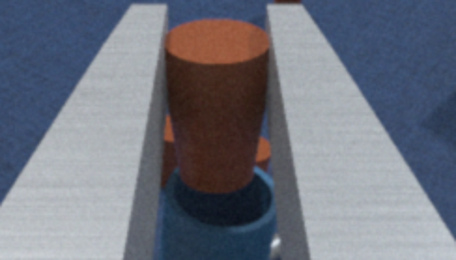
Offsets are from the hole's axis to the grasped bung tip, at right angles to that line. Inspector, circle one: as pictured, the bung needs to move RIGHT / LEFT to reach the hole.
Right
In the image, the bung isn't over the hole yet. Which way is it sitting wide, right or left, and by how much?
Left, 1.5 mm
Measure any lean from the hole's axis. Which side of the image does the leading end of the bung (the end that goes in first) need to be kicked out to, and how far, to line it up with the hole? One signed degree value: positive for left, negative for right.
6°
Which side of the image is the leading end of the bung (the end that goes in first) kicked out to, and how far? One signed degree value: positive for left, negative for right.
-6°
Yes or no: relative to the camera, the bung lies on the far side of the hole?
Yes
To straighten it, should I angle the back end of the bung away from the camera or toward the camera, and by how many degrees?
Toward the camera, 5 degrees
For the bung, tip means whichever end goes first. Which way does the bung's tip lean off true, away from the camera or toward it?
Toward
